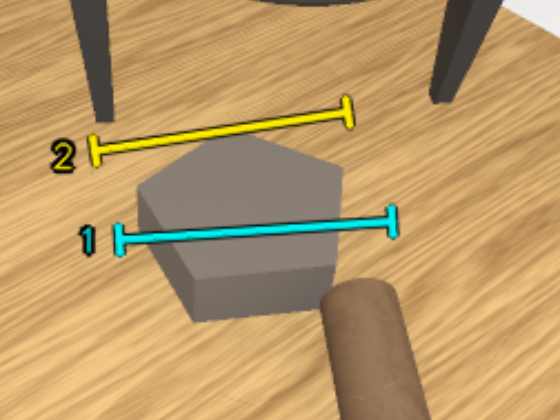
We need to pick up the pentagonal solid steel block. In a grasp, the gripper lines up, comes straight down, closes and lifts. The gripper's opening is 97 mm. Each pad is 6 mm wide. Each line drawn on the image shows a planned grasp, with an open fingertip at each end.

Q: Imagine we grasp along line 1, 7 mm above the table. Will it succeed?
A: Yes.
